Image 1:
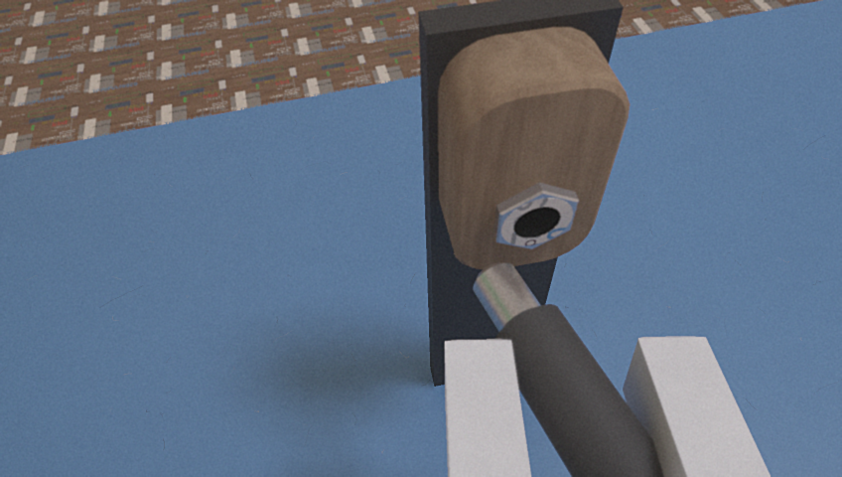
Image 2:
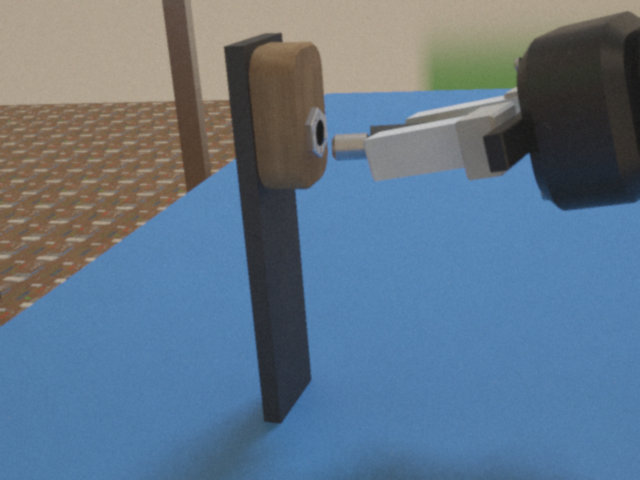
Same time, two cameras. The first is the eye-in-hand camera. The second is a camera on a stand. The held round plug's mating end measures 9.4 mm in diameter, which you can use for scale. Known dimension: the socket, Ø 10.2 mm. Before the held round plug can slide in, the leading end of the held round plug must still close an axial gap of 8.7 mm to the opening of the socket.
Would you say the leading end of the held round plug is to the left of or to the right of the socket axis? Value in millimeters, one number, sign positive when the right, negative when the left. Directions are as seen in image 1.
-12.5
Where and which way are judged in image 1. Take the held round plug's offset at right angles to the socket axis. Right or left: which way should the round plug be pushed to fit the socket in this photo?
It should be pushed to the right.
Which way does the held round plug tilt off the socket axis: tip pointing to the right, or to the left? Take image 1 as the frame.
Left
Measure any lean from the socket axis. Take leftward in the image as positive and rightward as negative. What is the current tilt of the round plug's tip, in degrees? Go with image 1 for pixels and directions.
13°
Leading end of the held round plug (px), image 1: (490, 273)
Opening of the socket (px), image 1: (537, 222)
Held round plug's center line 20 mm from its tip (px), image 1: (543, 354)
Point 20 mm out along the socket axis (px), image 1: (569, 303)
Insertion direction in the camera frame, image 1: [-0.19, -0.78, 0.60]
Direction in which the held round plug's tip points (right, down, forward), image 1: [-0.42, -0.71, 0.57]
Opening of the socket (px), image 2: (320, 132)
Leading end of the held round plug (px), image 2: (332, 148)
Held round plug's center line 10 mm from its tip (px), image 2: (360, 146)
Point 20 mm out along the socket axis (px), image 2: (371, 133)
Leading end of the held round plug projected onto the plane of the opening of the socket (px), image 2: (309, 147)
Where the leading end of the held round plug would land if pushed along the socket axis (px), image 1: (479, 240)
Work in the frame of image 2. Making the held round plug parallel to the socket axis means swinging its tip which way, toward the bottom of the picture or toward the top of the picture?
Up
